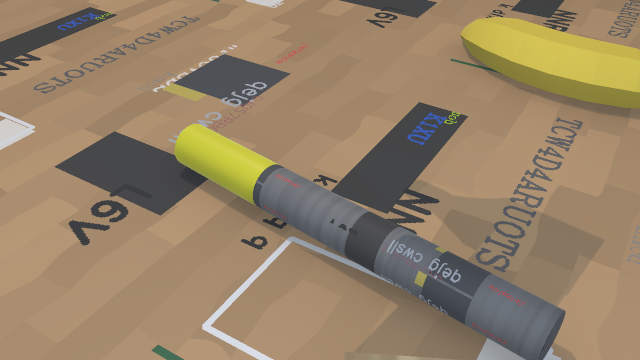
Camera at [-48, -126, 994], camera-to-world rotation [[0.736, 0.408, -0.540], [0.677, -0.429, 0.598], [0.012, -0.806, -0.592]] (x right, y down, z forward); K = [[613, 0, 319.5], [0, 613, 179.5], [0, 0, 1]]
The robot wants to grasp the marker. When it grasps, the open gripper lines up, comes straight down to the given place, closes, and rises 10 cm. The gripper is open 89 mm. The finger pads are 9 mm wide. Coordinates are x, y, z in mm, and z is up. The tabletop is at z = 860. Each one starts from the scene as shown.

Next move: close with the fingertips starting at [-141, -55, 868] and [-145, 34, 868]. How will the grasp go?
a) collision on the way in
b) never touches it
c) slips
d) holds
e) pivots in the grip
d

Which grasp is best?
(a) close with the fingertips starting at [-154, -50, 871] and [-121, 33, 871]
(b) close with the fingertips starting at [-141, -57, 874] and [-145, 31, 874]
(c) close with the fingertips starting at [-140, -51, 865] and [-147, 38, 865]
(c)

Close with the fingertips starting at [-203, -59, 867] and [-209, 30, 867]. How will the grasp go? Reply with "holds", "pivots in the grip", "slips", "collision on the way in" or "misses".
holds

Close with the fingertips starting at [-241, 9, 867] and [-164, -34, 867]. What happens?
A finger catches its edge, and pushes it aside.

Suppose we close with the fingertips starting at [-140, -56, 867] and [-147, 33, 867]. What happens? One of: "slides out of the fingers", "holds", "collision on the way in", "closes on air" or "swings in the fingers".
holds

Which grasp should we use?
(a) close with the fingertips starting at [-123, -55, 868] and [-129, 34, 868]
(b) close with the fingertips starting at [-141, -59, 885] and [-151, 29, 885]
(a)

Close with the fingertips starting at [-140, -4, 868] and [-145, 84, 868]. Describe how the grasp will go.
A finger hits the marker on the way in.

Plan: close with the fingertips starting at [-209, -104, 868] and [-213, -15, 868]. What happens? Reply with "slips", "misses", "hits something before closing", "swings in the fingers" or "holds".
hits something before closing
